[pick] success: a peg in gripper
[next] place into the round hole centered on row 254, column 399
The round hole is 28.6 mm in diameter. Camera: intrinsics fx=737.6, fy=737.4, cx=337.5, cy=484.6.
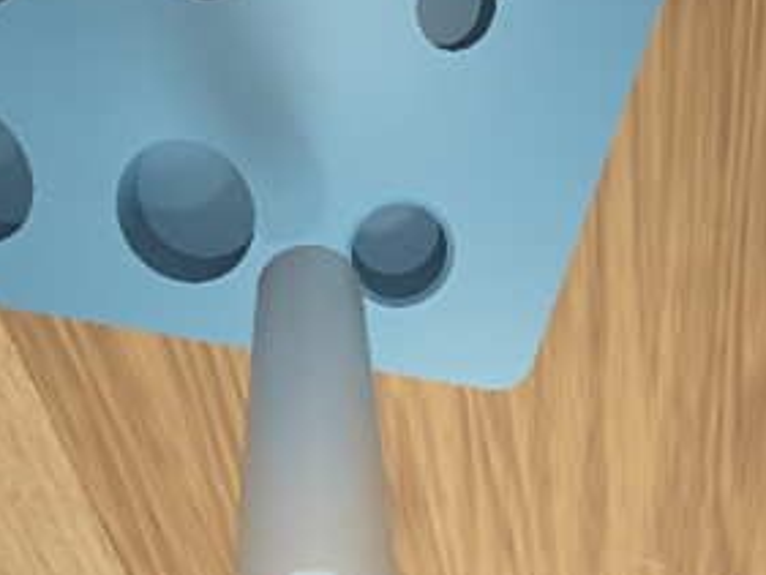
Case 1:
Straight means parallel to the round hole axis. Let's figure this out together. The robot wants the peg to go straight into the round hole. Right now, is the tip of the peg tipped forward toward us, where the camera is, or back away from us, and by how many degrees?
Forward toward us, 10 degrees.

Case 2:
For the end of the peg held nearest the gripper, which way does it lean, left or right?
right

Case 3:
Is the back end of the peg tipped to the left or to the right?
right

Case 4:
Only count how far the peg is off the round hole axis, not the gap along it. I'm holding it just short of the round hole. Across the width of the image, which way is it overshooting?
To the left.

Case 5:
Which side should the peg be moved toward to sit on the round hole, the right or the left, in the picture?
right
